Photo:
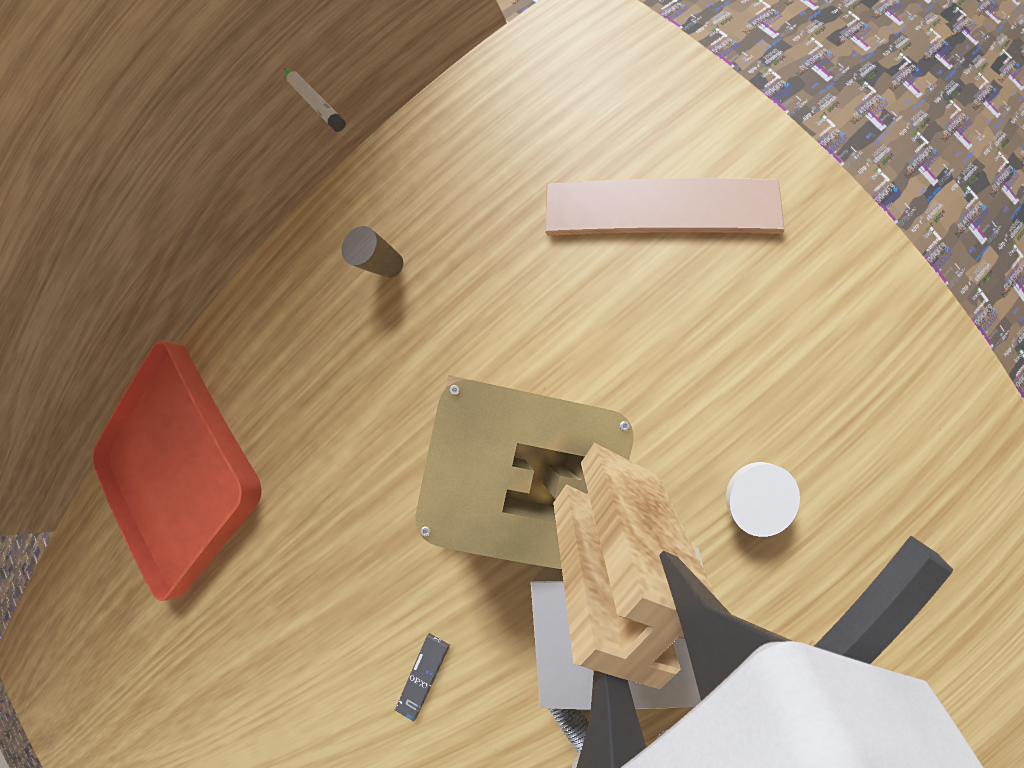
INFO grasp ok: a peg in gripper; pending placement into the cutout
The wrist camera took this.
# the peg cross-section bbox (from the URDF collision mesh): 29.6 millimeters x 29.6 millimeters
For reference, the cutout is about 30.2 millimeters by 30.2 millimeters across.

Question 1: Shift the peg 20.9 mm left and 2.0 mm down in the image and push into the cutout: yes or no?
No. Swing the peg's rear end 4° right and 20° up in the image, pivoting on its leading end. Turn it 16° counterclockwise, as seen from its rear end. Then make that move, and slide it straight in.
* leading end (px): (605, 487)
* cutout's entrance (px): (544, 484)
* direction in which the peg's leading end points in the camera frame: [0.00, -0.33, 0.94]
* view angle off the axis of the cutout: 12°

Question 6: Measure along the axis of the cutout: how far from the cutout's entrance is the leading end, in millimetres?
Unclear when looking along the axis: probably 18 to 42 mm. A look from the side would help.
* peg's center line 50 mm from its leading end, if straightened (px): (645, 515)
